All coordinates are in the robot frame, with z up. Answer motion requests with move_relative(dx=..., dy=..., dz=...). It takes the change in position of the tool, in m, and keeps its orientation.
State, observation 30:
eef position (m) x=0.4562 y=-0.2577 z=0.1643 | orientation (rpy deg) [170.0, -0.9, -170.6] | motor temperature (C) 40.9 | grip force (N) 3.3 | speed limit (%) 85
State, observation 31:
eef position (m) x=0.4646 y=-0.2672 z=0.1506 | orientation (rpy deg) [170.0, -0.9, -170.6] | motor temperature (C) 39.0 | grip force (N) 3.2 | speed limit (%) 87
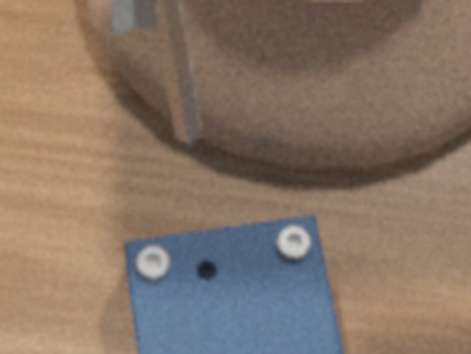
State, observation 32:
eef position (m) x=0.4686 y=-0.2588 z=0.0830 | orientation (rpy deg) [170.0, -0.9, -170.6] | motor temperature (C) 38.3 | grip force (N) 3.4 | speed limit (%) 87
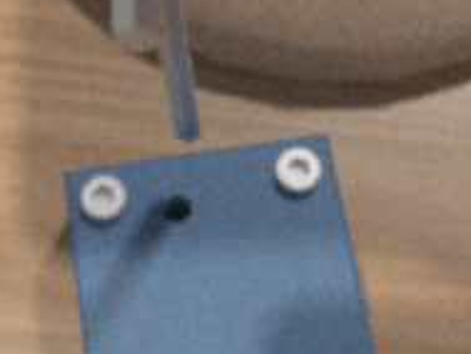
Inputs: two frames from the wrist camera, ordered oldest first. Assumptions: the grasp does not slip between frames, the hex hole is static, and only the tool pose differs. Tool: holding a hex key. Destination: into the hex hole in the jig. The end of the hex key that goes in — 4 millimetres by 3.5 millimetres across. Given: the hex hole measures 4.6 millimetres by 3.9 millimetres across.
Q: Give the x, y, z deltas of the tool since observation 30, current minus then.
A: x=0.0124 y=-0.0011 z=-0.0813
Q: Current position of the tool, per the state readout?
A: x=0.4686 y=-0.2588 z=0.0830
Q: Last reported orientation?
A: [170.0, -0.9, -170.6]
